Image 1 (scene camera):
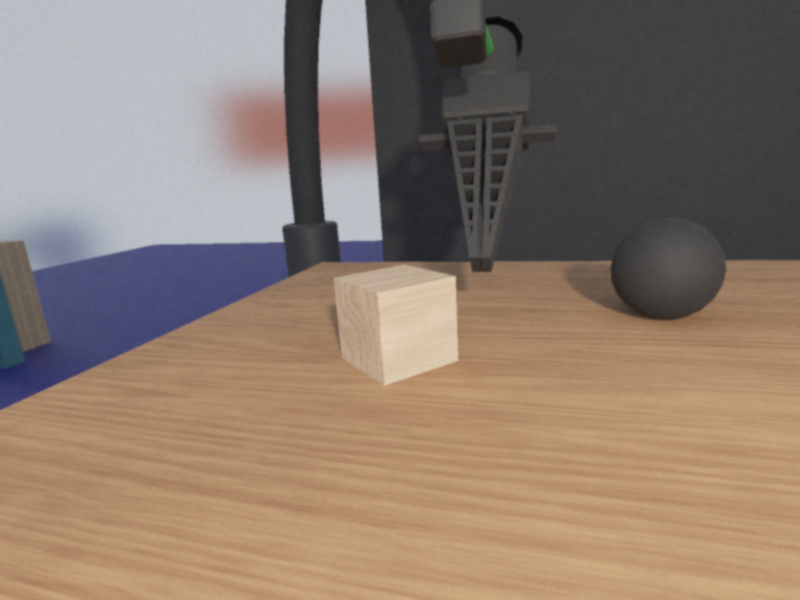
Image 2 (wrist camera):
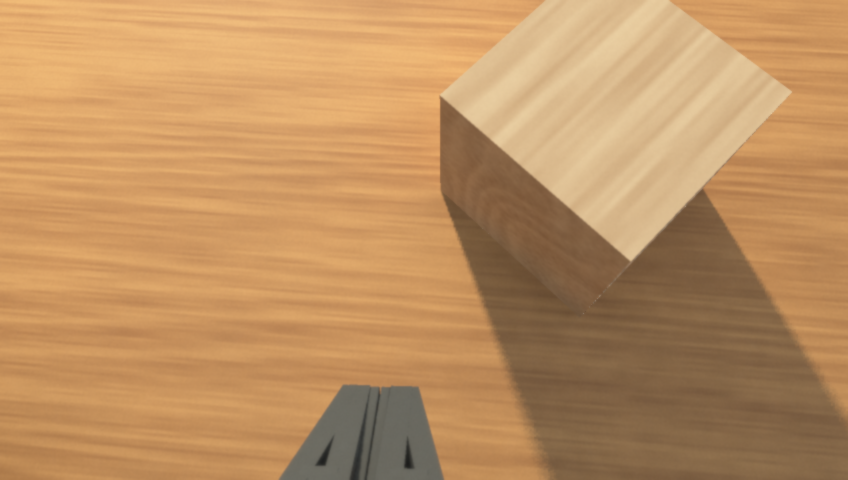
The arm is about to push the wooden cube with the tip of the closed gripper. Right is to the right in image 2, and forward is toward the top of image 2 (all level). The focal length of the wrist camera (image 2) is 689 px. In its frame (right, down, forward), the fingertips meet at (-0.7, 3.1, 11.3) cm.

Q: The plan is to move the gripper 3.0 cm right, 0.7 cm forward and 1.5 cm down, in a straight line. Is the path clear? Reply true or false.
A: true

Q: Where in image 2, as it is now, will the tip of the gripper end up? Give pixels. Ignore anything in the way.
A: (551, 396)

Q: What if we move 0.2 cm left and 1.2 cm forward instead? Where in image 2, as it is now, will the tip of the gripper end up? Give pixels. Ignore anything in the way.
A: (372, 354)

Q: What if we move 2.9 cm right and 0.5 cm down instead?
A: (553, 431)

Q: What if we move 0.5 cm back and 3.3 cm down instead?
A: (394, 461)

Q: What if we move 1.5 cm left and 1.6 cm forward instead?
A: (296, 331)
